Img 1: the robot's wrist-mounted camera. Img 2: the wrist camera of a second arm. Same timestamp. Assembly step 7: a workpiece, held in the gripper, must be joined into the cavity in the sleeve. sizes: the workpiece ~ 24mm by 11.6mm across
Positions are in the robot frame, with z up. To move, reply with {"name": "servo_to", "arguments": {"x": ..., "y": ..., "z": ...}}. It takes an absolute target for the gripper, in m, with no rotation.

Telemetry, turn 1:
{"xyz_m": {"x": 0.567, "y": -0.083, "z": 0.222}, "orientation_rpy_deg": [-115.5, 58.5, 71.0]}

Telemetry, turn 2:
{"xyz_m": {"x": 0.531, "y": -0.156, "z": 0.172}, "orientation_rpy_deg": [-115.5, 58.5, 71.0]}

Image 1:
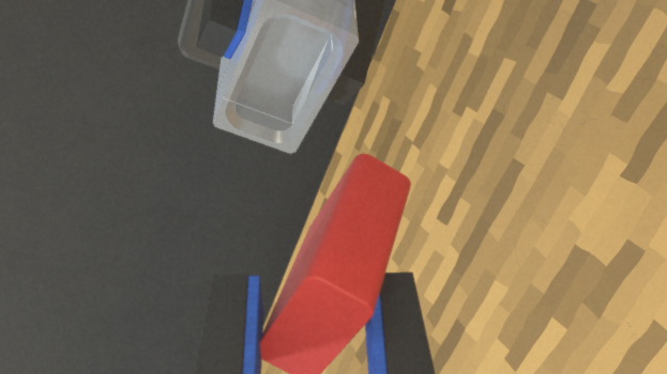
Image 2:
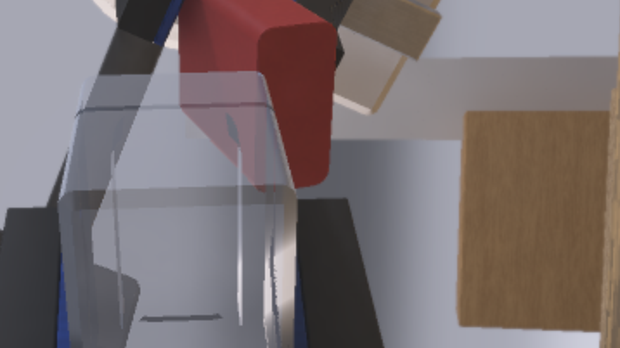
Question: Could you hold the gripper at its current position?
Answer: {"name": "servo_to", "arguments": {"x": 0.531, "y": -0.156, "z": 0.172}}
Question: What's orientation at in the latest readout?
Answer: [-115.5, 58.5, 71.0]
